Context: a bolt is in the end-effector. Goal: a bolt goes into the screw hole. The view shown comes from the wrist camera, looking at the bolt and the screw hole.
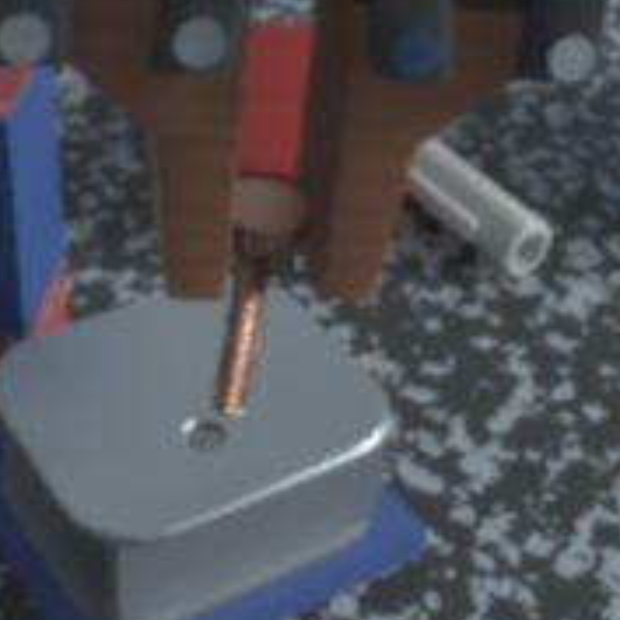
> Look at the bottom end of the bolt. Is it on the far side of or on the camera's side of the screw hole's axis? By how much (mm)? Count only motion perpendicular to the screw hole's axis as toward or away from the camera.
camera's side, 5.7 mm

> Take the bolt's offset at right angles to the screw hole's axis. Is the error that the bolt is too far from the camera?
No
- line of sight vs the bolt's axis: 47°

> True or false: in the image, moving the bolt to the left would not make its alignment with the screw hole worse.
True
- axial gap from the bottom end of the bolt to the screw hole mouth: 10.5 mm

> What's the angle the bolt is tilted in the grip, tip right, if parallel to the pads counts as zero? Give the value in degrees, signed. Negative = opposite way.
-1
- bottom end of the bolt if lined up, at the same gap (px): (207, 371)

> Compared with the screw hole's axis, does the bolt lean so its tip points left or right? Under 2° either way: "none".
left

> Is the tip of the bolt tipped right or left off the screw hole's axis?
left
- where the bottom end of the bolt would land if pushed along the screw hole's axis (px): (224, 469)
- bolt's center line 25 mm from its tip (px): (260, 227)
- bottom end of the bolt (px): (228, 405)
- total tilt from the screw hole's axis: 6°
